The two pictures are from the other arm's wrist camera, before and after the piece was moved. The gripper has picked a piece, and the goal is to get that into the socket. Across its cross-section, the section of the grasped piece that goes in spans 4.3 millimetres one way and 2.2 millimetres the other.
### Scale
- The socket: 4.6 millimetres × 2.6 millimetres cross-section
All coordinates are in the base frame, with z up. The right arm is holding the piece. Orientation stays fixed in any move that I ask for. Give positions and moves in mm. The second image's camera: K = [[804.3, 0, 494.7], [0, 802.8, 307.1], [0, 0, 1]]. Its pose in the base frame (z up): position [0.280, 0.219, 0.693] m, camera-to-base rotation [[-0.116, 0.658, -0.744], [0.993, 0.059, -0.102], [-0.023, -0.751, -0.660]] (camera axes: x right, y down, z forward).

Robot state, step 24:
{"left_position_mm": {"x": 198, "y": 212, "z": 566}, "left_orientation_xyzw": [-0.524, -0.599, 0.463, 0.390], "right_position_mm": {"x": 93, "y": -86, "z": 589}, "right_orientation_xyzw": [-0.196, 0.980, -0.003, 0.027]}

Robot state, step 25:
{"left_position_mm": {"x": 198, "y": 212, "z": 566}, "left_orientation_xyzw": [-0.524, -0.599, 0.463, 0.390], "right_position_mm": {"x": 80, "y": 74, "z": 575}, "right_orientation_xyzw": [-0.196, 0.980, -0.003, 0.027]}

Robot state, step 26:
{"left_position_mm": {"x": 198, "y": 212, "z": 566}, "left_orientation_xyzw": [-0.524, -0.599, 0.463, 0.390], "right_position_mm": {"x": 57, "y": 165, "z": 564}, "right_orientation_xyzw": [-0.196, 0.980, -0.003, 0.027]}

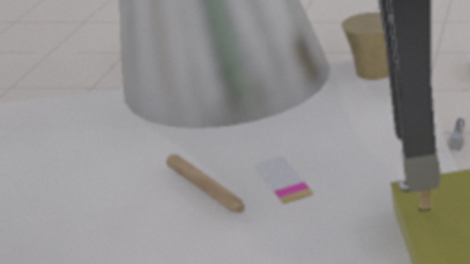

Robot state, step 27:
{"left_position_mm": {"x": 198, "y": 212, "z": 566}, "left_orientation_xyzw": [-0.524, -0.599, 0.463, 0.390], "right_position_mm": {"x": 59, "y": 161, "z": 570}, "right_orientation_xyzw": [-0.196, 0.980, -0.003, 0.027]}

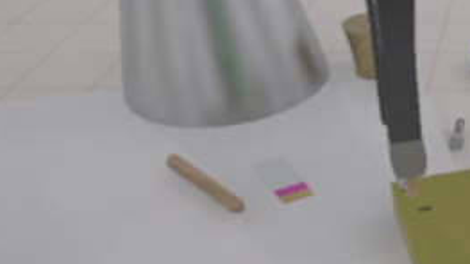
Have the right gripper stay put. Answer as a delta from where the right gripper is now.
{"x": 0, "y": 0, "z": 0}
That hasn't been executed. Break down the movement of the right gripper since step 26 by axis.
{"x": 2, "y": -4, "z": 6}
